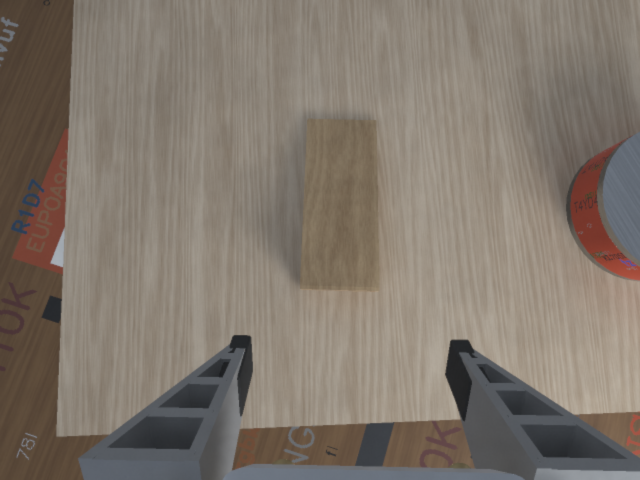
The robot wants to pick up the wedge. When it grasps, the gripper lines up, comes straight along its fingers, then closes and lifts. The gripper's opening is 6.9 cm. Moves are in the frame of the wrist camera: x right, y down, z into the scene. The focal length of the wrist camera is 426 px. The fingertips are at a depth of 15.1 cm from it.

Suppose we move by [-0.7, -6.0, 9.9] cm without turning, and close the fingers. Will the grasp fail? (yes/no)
no
